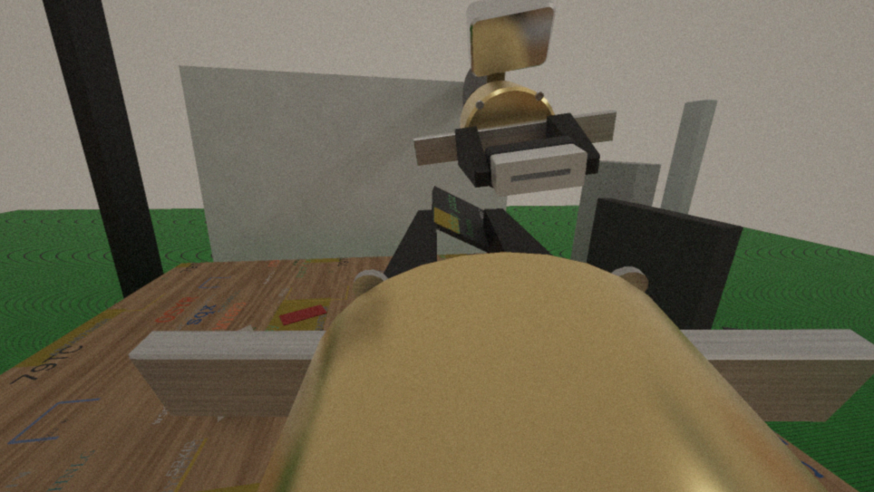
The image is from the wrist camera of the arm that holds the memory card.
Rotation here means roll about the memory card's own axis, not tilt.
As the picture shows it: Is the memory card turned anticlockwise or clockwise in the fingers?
Clockwise
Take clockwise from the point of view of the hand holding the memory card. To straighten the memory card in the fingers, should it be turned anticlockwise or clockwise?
Anticlockwise
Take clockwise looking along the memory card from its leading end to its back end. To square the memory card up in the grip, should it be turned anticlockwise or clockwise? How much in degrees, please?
29° clockwise
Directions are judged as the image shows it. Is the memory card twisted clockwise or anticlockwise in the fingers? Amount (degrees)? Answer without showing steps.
29° clockwise
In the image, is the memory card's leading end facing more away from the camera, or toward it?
Away
